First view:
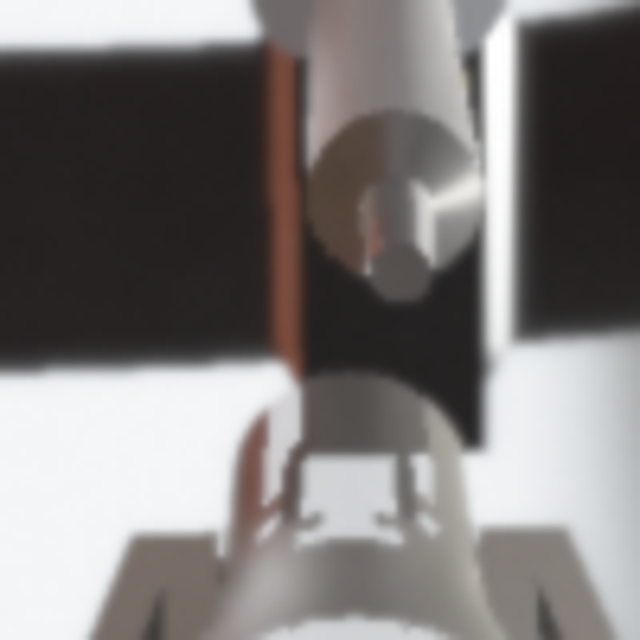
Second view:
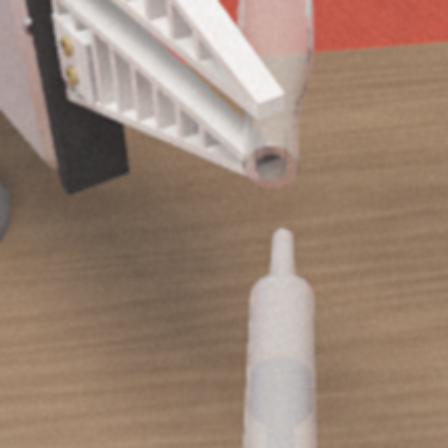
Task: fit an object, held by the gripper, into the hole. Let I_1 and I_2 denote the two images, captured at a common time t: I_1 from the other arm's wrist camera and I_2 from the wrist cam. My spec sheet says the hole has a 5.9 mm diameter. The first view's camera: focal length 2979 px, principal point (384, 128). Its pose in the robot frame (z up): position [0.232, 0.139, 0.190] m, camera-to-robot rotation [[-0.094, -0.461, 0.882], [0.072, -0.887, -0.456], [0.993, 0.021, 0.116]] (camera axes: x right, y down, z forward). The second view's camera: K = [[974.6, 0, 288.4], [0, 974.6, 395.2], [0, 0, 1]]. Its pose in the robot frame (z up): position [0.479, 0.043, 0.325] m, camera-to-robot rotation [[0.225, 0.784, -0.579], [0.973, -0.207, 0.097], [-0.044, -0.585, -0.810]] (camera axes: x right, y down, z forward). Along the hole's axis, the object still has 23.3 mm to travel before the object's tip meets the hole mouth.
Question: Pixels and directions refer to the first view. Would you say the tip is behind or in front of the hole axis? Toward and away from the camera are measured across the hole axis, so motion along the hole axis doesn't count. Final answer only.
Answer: In front
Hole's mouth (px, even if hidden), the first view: (348, 482)
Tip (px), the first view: (400, 272)
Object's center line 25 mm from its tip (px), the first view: (391, 149)
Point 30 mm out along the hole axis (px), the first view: (345, 280)
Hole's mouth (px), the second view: (271, 167)
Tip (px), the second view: (283, 236)
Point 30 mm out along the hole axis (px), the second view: (267, 276)
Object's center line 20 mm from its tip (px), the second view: (281, 320)
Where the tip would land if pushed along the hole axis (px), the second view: (284, 154)
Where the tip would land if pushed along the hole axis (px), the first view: (412, 428)

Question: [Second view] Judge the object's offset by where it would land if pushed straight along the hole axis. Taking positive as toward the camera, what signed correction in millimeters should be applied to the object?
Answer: -2.9 mm

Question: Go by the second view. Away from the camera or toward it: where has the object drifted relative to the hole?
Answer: Toward it
